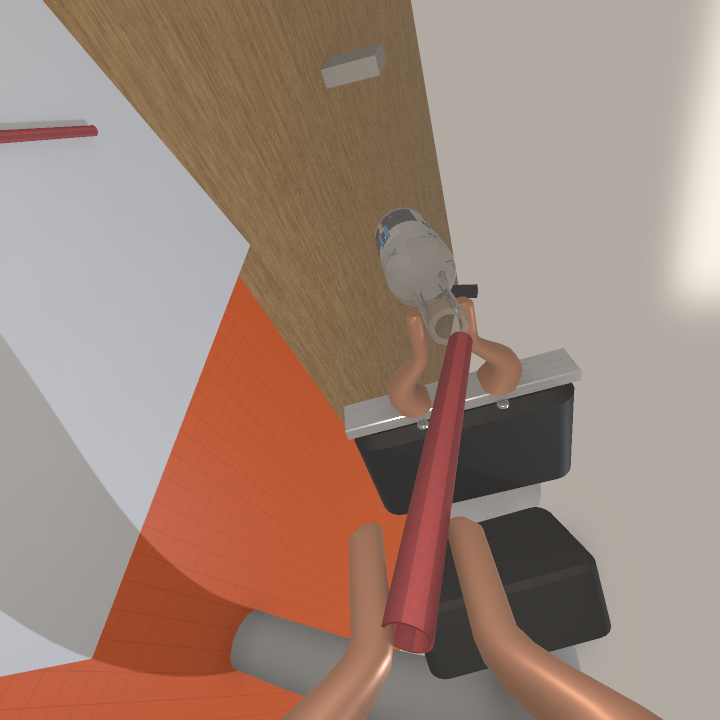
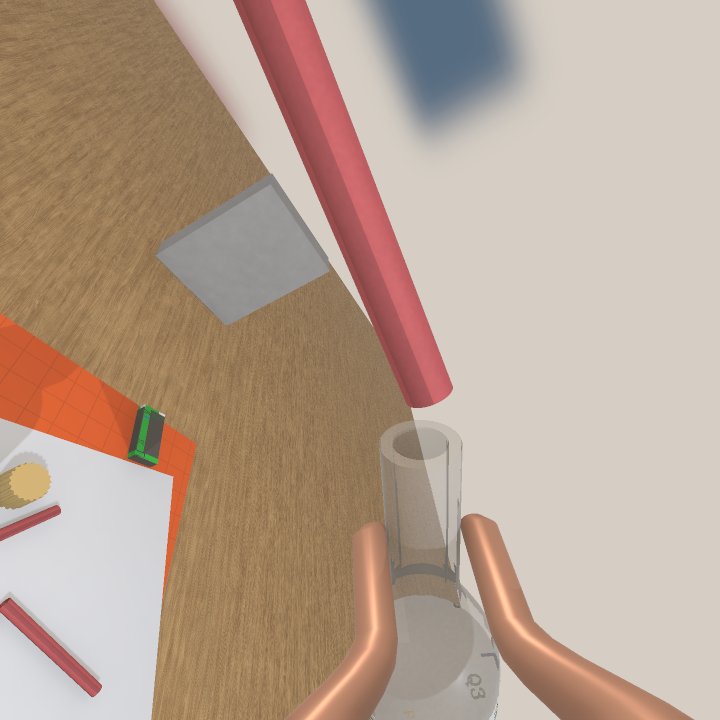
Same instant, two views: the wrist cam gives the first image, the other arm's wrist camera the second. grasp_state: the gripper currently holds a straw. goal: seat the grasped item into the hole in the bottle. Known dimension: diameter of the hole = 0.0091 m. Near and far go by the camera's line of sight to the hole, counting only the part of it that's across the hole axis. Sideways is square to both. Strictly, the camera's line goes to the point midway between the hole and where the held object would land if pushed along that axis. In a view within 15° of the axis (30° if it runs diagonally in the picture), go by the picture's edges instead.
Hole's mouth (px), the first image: [448, 326]
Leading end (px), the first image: [460, 342]
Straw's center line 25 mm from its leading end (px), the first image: [452, 386]
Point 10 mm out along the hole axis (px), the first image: [456, 341]
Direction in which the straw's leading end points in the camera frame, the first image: [0.28, -0.50, 0.82]
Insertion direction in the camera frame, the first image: [-0.04, -0.51, 0.86]
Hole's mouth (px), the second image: [420, 442]
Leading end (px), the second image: [429, 394]
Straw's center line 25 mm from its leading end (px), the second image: [364, 235]
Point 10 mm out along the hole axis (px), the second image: [418, 388]
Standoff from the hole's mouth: 0.0094 m
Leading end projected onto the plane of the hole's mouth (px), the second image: [429, 445]
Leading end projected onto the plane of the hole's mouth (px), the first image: [453, 328]
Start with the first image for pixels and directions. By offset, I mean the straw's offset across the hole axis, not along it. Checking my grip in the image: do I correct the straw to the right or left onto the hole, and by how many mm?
Left, 1.1 mm
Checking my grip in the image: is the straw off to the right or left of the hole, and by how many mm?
Right, 1.1 mm
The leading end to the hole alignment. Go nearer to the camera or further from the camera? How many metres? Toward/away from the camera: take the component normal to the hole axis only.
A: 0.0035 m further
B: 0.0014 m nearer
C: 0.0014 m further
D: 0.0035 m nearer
B
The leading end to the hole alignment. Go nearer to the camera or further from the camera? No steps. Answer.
Nearer
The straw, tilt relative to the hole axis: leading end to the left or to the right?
Right
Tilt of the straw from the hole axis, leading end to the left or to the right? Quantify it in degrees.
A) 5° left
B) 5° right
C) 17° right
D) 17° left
C
